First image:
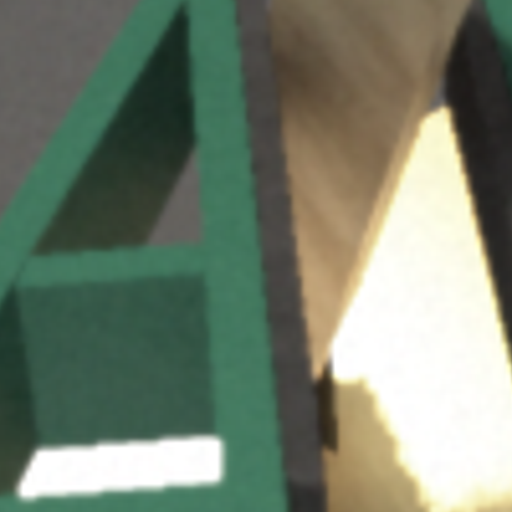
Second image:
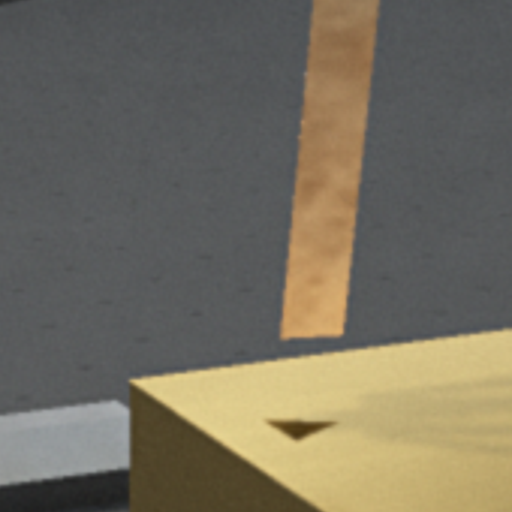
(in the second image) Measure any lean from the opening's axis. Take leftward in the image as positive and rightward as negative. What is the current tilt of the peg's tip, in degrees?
3.6°
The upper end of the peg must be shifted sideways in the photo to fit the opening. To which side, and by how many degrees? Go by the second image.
Left, 3.6°
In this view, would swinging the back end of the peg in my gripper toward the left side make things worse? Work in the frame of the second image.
No
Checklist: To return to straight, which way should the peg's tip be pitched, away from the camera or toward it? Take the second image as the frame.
The tip should be pitched 2.8° away from the camera.
